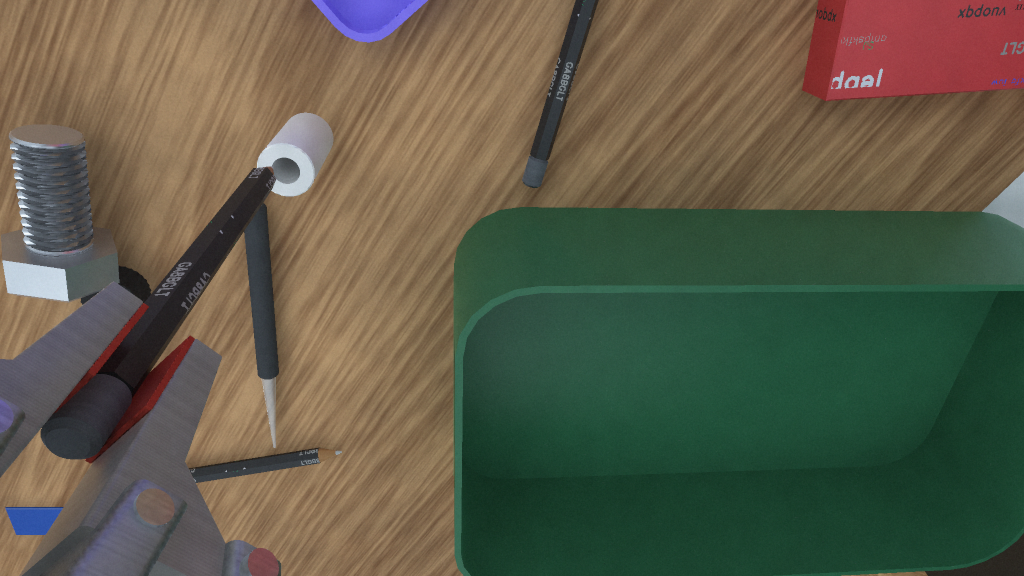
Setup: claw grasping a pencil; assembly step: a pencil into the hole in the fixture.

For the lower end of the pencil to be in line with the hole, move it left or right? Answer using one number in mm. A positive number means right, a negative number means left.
1
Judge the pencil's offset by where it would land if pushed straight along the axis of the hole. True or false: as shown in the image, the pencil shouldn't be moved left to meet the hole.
True
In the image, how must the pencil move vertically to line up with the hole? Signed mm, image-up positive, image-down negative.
-4 mm
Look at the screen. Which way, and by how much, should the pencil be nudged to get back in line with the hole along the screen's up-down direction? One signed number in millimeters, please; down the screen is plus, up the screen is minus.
+4 mm
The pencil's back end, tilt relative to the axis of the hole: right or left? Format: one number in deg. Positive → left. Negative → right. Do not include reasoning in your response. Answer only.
-1
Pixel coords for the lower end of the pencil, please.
(271, 167)
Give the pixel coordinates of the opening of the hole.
(285, 170)
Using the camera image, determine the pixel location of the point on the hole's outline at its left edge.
(271, 171)
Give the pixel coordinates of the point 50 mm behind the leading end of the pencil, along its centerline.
(216, 242)
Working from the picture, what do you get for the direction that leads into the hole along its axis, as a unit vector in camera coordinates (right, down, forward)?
[-0.09, -0.49, 0.87]
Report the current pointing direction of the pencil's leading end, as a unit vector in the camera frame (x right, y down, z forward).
[-0.10, -0.48, 0.87]
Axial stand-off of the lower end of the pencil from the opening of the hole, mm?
9 mm
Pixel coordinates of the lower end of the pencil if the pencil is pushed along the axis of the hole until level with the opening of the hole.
(278, 157)
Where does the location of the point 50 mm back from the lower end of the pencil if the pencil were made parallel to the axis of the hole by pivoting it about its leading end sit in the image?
(214, 243)
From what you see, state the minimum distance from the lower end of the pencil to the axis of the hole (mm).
4 mm
